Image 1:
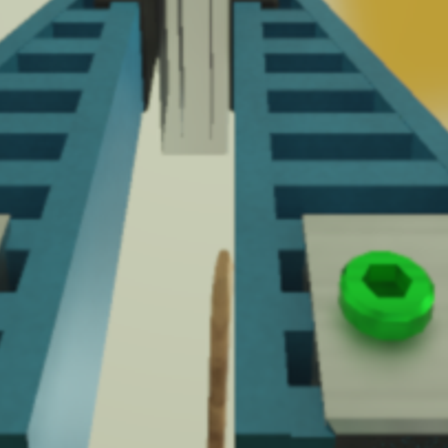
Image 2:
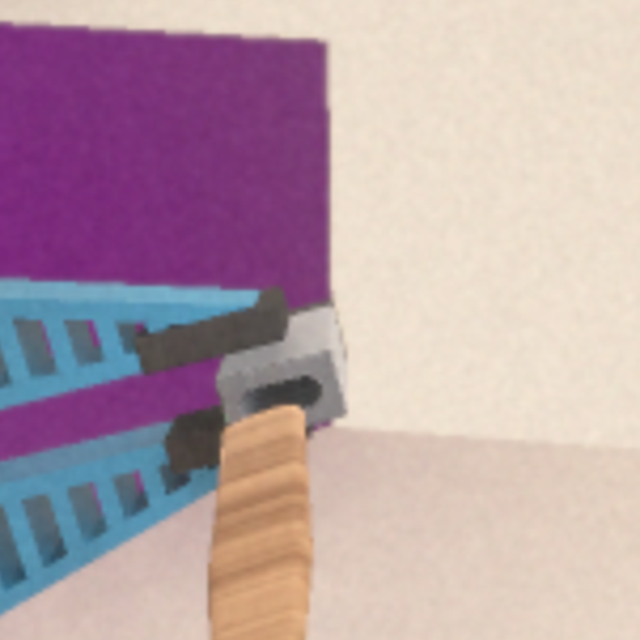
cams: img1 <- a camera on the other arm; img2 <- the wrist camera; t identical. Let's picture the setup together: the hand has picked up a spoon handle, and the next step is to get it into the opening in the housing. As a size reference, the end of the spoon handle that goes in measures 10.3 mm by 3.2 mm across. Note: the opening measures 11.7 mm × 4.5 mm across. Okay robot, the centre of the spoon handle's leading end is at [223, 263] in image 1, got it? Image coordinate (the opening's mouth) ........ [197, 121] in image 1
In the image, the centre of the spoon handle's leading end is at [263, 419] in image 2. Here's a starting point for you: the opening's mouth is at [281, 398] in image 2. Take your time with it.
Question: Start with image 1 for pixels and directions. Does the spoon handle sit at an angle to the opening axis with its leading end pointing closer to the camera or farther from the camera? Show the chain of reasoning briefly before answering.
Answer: Leading end at [223, 263]
30 mm back along its center line: [218, 388]
If it were straight, that would be at [223, 393]
The difference has a component of 5.0 px farther from the camera
At about 4.97 px/mm, that's 5.0 / 4.97 = 1.0 mm
Its rear end leans asin(1.0 / 30) = 2° that way, so its leading end points closer to the camera
Final answer: closer
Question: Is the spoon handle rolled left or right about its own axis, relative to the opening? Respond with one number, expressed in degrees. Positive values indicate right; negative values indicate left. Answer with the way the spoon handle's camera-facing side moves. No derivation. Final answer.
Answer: -4
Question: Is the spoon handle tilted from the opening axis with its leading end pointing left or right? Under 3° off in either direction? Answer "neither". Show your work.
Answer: Leading end at [223, 263]
30 mm back along its center line: [218, 388]
If it were straight, that would be at [223, 393]
The difference has a component of 5.1 px left
At about 5.61 px/mm, that's 5.1 / 5.61 = 0.9 mm
Its rear end leans asin(0.9 / 30) = 2° that way, so its leading end points right
Final answer: neither
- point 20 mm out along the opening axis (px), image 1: [199, 226]
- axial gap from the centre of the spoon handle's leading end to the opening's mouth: 27.7 mm
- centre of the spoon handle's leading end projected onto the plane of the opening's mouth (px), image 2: [273, 372]
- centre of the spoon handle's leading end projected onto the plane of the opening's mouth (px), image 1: [222, 122]
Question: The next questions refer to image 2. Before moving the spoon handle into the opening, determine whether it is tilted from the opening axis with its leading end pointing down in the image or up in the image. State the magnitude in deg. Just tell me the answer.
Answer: up, 1°
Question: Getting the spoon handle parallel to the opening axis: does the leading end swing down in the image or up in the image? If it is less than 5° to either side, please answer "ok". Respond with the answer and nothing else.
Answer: ok
